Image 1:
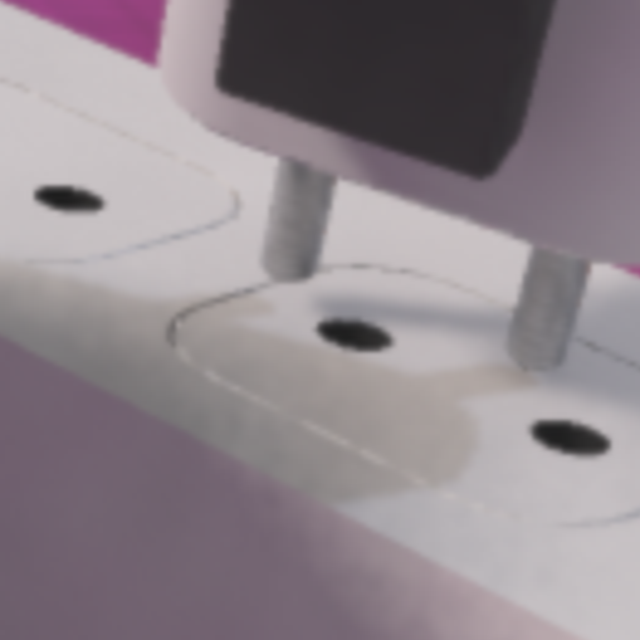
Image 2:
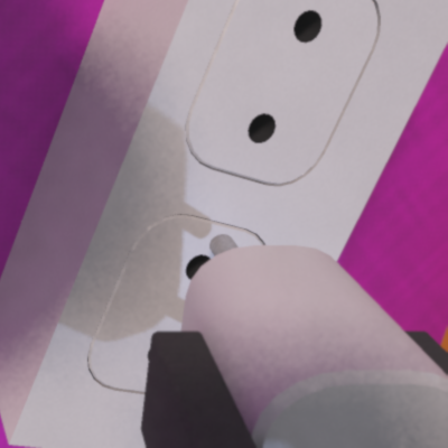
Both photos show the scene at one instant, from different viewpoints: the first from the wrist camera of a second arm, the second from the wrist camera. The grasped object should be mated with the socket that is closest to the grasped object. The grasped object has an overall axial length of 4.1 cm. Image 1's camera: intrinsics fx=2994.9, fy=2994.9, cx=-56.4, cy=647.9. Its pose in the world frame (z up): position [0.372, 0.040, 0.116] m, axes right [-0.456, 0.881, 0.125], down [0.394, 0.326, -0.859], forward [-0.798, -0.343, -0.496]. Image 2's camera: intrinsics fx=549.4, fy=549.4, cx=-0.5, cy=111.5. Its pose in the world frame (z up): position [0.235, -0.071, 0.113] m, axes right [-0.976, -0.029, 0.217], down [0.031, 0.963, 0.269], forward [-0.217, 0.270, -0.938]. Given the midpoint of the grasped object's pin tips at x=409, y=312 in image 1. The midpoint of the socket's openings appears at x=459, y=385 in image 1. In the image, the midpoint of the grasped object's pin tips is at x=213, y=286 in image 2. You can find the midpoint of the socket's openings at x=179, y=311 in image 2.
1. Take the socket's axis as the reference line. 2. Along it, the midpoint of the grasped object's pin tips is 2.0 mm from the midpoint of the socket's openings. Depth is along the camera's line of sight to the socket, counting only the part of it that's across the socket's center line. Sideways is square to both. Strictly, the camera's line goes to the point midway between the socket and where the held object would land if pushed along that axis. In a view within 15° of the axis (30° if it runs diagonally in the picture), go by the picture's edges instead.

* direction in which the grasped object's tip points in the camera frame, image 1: [-0.08, 0.73, 0.68]
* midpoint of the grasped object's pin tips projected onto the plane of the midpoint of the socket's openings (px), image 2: x=207, y=280
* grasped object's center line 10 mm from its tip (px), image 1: x=436, y=197
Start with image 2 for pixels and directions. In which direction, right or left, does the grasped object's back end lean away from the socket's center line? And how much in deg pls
left, 12°
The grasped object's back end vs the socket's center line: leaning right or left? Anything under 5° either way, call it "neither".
left
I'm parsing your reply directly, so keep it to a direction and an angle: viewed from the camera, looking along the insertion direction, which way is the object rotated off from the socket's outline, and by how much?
counterclockwise 20°
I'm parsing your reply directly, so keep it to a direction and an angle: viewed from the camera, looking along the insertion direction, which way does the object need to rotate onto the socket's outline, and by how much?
clockwise 20°
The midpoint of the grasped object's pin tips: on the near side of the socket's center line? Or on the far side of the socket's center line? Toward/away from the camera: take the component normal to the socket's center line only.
near side
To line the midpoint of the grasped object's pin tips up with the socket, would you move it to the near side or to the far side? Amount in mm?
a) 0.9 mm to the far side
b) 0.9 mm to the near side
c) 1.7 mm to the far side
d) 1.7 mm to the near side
a
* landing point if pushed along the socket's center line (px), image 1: x=403, y=337
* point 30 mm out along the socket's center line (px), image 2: x=291, y=441
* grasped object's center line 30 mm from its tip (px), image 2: x=294, y=427
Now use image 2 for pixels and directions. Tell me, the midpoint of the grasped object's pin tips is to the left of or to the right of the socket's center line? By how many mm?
right, 7.9 mm
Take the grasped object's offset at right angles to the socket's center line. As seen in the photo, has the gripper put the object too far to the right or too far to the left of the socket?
It has put it too far to the right.
